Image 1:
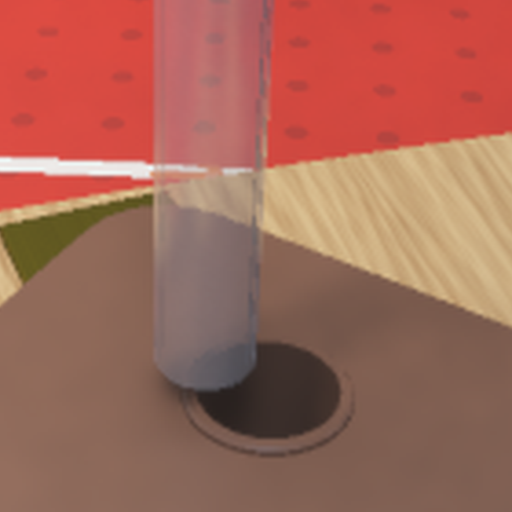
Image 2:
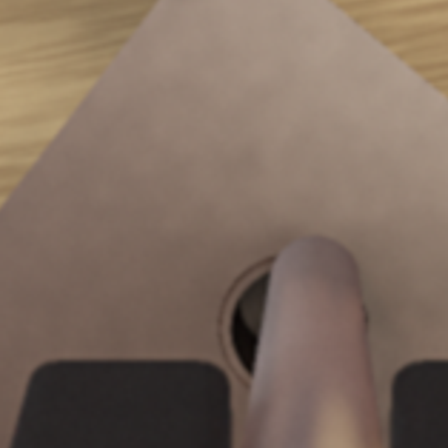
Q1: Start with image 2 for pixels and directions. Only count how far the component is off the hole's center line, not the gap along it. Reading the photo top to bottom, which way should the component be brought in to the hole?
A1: Toward the bottom
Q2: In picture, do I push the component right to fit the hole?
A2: No
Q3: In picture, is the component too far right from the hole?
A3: Yes
